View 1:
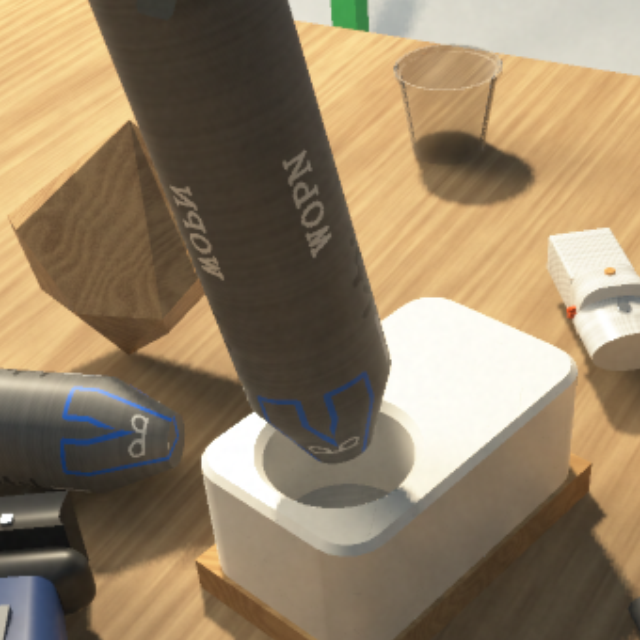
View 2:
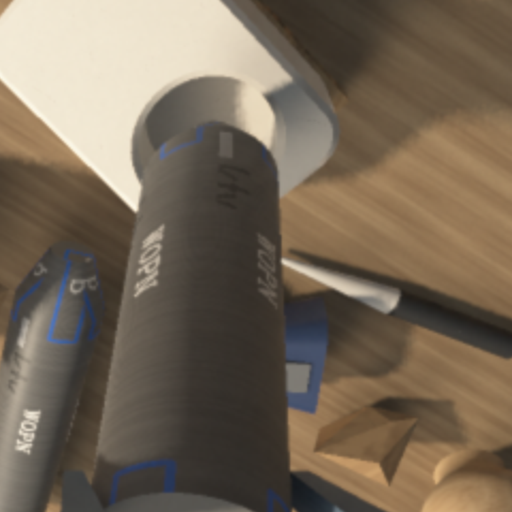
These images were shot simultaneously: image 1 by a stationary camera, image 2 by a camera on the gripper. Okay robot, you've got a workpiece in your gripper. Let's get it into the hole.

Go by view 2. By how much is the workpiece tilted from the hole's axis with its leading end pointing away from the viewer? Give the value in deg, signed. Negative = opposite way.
-11
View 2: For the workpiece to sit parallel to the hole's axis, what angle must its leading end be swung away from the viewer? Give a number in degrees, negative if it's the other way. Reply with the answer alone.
11
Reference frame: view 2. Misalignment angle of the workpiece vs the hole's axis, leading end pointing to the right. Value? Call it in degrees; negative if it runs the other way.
1
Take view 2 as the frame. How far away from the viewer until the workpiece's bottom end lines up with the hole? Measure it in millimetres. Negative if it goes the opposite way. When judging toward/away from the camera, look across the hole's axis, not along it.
0.7
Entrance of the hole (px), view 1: (338, 447)
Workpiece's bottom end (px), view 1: (340, 441)
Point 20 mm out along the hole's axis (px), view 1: (332, 378)
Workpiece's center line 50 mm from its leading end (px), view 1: (277, 257)
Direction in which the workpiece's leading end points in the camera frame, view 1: [0.27, 0.72, 0.64]
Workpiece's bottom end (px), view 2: (211, 147)
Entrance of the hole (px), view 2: (206, 146)
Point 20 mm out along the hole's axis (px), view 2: (204, 172)
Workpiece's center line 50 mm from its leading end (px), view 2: (203, 261)
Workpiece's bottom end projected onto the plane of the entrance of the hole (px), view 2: (211, 143)
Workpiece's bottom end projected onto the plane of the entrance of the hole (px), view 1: (341, 451)
